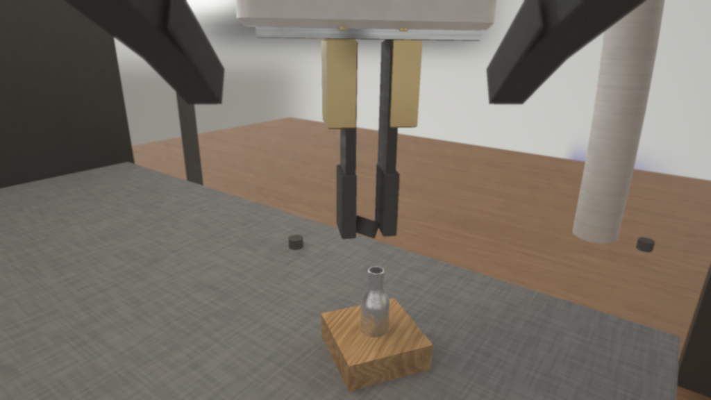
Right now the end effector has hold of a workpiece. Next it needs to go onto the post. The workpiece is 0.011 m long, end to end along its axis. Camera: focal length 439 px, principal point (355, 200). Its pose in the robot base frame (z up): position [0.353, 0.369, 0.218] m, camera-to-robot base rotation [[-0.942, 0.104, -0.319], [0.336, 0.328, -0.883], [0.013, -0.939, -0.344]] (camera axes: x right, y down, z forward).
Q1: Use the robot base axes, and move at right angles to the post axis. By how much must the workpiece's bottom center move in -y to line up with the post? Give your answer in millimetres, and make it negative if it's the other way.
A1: -1.1

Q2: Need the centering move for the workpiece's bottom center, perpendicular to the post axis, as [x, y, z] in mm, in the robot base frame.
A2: [-9.8, 1.1, 0.0]

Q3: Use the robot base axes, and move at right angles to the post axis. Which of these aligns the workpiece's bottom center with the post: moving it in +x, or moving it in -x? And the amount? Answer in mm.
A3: -x, 9.8 mm

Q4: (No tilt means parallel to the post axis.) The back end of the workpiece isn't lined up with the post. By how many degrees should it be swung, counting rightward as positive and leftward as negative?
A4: -17°

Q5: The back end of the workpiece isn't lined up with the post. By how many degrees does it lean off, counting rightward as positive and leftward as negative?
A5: +17°

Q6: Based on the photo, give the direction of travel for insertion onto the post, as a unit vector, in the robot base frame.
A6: [0.00, 0.00, -1.00]

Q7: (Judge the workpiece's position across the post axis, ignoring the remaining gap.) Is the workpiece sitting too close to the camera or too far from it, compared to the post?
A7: Too close

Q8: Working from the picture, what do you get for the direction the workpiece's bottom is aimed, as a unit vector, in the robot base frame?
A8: [0.41, 0.24, -0.88]

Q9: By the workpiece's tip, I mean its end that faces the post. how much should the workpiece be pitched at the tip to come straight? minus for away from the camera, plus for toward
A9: -23°

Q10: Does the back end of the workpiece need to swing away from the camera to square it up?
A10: No

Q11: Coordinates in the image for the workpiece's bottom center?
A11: (363, 234)

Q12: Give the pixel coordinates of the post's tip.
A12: (376, 270)

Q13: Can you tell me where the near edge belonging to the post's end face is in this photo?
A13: (376, 274)

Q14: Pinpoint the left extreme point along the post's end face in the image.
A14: (367, 269)

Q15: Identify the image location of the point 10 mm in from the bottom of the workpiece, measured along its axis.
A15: (367, 220)

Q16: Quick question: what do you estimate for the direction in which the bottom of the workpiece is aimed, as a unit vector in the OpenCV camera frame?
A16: [-0.32, 0.95, -0.04]

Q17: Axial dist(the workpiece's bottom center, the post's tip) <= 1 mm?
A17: no

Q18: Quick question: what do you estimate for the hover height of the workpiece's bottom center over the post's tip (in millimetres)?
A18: 27.7 mm

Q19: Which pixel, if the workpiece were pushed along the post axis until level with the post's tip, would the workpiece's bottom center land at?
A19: (362, 271)

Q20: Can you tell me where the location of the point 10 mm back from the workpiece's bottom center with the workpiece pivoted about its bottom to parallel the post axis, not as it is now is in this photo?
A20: (363, 220)
